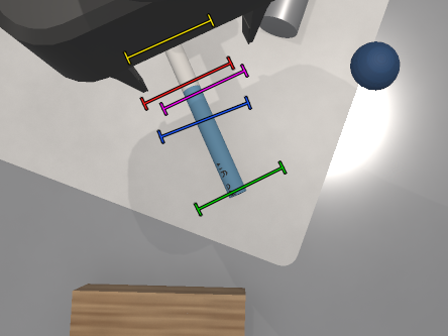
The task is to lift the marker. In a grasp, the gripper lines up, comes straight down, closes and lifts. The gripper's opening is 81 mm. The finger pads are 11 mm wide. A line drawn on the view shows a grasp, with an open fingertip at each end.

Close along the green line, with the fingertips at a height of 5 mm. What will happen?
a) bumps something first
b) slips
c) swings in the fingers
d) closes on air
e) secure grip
e
